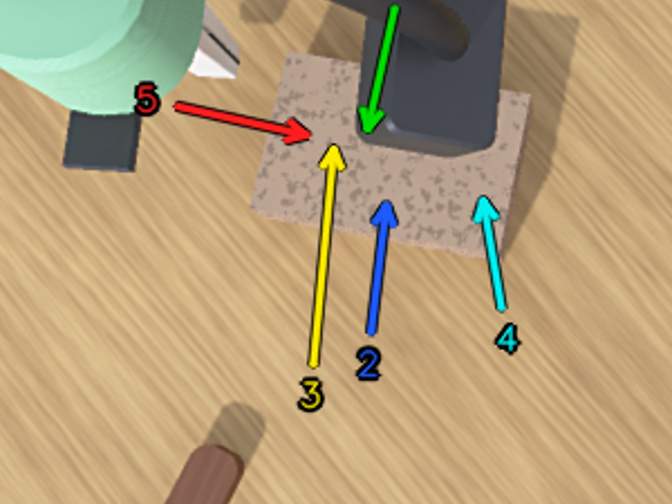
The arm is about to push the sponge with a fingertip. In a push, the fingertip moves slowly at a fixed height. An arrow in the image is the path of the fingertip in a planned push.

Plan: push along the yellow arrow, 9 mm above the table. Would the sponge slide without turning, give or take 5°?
No.

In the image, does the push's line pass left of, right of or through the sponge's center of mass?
Left of it

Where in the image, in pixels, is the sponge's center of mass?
(395, 157)

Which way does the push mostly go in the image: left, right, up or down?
up

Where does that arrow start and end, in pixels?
From (313, 364) to (333, 148)
